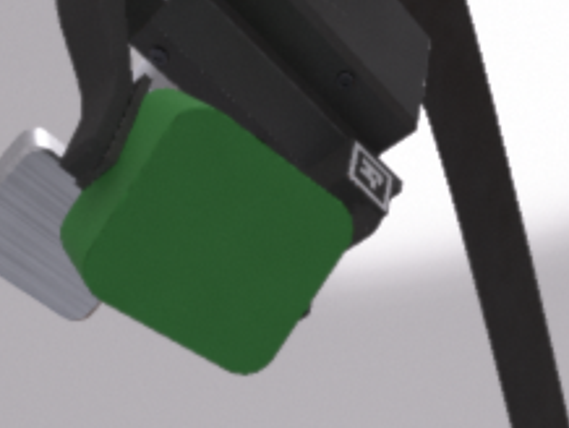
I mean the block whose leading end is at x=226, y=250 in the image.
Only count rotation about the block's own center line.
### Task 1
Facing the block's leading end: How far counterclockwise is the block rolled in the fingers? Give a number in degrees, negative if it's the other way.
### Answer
6

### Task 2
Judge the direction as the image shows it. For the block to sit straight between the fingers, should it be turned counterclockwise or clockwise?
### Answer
Clockwise
